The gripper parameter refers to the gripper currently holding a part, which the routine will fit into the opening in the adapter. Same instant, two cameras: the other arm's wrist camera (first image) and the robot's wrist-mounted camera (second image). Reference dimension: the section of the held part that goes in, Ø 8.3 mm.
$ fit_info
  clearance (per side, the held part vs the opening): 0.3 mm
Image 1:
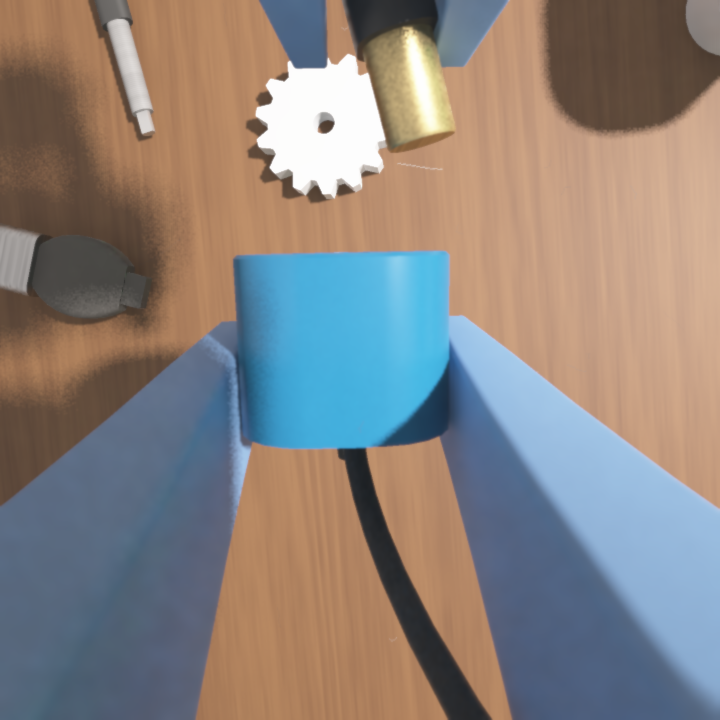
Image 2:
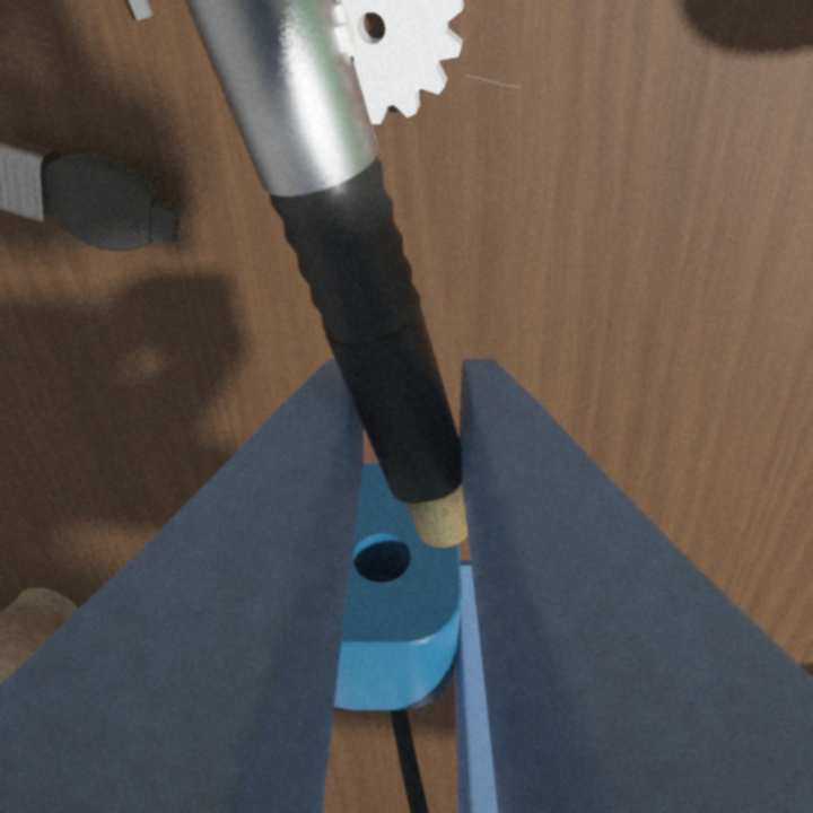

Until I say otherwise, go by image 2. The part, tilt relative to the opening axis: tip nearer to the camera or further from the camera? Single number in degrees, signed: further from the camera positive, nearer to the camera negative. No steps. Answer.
-1
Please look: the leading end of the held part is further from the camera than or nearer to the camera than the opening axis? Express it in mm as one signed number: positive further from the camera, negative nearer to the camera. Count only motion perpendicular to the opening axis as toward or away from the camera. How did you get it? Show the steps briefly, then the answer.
Image 2: tip at x=445, y=523, opening at x=381, y=557
Image 1: tip at x=422, y=142, opening at x=346, y=252
Let g be the gap along the axis, d the offset away from image 2's camera, and s the offset to the right in image 2
s ≈ 9.1 mm
In image 2 it looks 4.0 mm out along the axis: 0.56 g + 0.82 d - 0.06 s = 4.0
In image 1 it looks 12.6 mm out along the axis: 1.0 g = 12.6
Solving: g = 12.6 mm, d = -3.1 mm
Answer: -3.1
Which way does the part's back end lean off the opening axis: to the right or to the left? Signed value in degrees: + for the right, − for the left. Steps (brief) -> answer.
Tip at x=445, y=523
50 mm back along its center line: x=325, y=181
If it were straight, that would be at x=467, y=166
The difference has a component of 141.9 px to the left
At about 11.52 px/mm, that's 141.9 / 11.52 = 12.3 mm
Its back end leans asin(12.3 / 50) = 14° that way, so its tip points to the right
Answer: -14
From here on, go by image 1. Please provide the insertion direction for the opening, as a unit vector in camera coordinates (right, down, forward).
[0.02, 0.98, 0.18]
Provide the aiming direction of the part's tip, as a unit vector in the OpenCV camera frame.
[0.27, 0.95, 0.17]
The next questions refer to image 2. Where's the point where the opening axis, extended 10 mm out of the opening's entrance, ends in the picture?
x=379, y=516
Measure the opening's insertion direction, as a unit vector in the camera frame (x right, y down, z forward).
[0.00, 0.73, 0.68]
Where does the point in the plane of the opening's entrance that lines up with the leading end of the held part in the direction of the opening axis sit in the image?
x=442, y=574
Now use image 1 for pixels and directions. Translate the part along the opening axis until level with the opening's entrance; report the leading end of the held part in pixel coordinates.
x=422, y=251
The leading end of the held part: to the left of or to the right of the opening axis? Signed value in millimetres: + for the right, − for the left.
9.3
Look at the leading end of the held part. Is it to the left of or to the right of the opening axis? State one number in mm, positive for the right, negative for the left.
9.3
